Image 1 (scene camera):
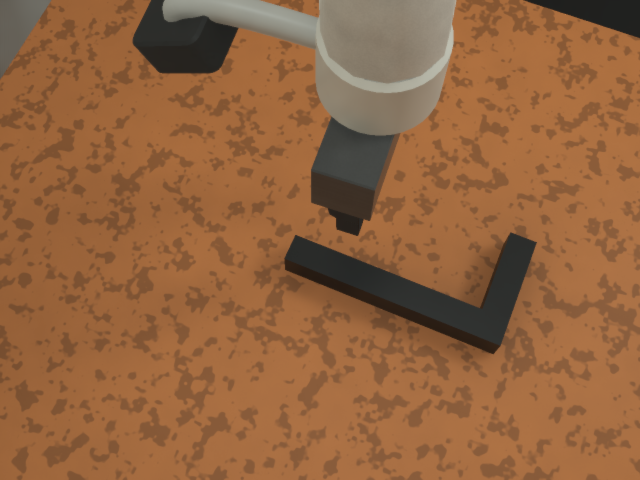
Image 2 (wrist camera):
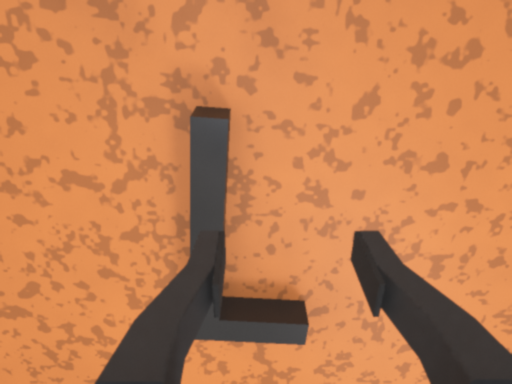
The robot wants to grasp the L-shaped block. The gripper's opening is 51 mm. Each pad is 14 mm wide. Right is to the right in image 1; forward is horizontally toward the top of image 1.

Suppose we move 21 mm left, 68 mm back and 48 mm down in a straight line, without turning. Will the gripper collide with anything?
No
